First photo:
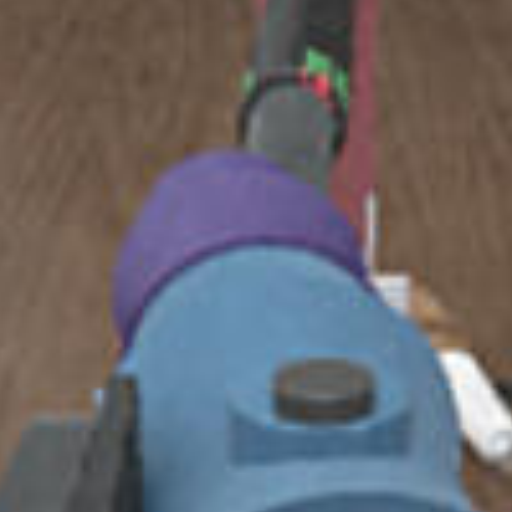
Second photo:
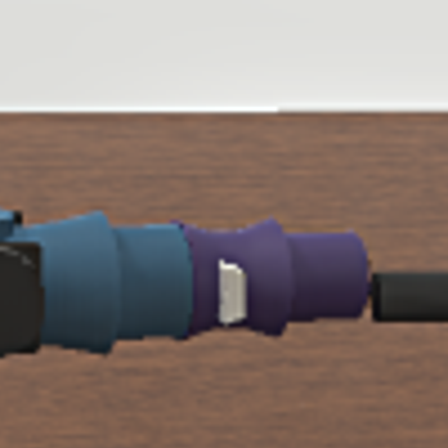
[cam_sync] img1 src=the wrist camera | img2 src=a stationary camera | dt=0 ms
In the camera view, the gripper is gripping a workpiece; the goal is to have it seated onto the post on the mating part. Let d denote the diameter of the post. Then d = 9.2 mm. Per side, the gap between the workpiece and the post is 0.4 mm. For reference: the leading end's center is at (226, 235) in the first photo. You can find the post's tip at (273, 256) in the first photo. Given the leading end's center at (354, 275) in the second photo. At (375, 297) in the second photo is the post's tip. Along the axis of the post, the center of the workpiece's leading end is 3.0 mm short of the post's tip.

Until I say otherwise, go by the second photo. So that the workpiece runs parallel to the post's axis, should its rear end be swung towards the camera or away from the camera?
Away
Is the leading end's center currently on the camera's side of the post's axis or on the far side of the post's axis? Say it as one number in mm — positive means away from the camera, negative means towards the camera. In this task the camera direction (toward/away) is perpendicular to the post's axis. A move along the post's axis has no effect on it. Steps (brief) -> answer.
The second photo: leading end at (354, 275), post at (375, 297)
The first photo: leading end at (226, 235), post at (273, 256)
Let g be the gap along the axis, d the offset away from the second photo's camera, and s the offset downward in the second photo
s ≈ -3.8 mm
In the second photo it looks 3.6 mm out along the axis: 0.98 g + 0.22 d = 3.6
In the first photo it looks -4.3 mm across the axis (right is positive): -0.93 d + 0.38 s = -4.3
Solving: g = 3.0 mm, d = 3.1 mm
=> 3.1
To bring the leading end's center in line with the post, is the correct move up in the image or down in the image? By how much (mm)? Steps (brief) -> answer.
Leading end at (354, 275), post at (375, 297)
Gap along the axis ≈ 3.0 mm
Pushed straight on, it lands at (371, 275)
Its miss has a component of 21.5 px up in the image
Scale that way ≈ 5.68 px/mm
Offset = 21.5 / 5.68 = 3.8 mm
=> Down, 3.8 mm
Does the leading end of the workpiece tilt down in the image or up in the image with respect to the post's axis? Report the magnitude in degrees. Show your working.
Leading end at (354, 275)
50 mm back along its center line: (76, 284)
If it were straight, that would be at (67, 279)
The difference has a component of 5.2 px down in the image
At about 5.91 px/mm, that's 5.2 / 5.91 = 0.9 mm
Its rear end leans asin(0.9 / 50) = 1° that way, so its leading end points up in the image
=> Up, 1°
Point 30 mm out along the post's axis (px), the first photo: (253, 390)
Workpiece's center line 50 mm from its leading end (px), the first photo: (288, 475)
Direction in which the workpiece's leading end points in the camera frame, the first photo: [-0.12, -0.44, 0.89]
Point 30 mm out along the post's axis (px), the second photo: (205, 299)
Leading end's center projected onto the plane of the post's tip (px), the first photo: (228, 224)
